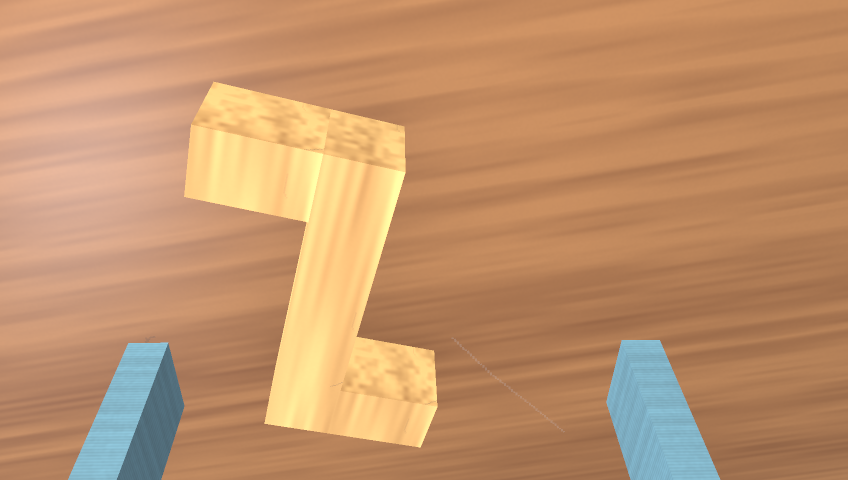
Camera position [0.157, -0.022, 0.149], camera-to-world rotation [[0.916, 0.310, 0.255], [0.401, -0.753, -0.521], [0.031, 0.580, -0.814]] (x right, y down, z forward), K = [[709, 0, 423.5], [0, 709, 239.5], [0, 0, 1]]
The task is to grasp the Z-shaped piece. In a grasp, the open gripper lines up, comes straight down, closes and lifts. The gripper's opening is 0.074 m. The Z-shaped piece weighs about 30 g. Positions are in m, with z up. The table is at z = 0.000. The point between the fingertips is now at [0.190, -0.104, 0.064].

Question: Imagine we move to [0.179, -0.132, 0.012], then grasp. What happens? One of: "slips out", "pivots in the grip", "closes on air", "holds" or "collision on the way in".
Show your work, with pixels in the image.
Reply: Open fingertips: [157, 281] and [459, 280]
Their height above the table: 0.012 m
Way in: clear.
The fingers overlap it by 0.010 m from their tips.
Width at the pads: 0.020 m
Once gripped, the pads press on it head-on.
Weight: about 30 g
Center of mass: [329, 286], 0.002 m horizontally from the middle of where it's gripped
The pads can hold that.
Answer: holds

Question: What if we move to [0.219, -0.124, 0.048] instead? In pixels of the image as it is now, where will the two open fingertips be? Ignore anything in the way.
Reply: [312, 419] and [658, 415]

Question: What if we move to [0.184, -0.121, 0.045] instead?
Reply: [152, 352] and [519, 350]
